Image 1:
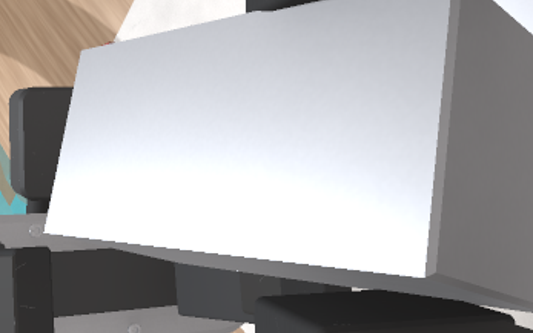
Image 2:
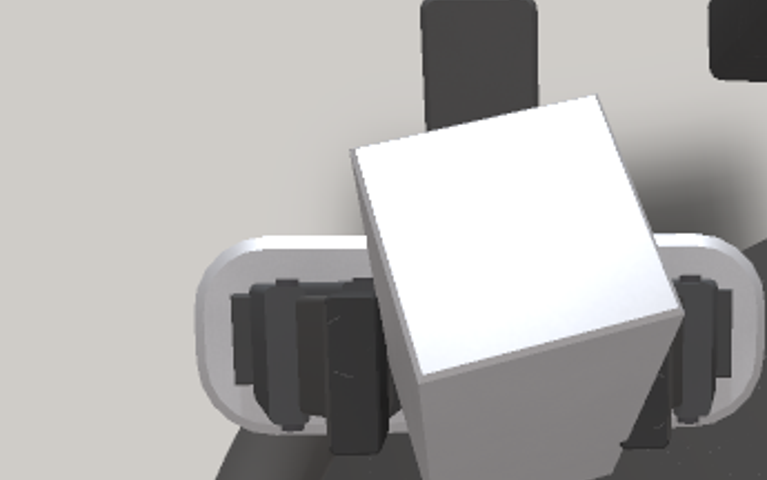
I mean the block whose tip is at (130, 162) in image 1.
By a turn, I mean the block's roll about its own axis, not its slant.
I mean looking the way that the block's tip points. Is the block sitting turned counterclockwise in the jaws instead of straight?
no

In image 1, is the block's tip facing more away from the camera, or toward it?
away

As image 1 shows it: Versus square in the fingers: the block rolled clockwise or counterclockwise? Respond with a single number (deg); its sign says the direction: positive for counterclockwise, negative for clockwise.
-15.0
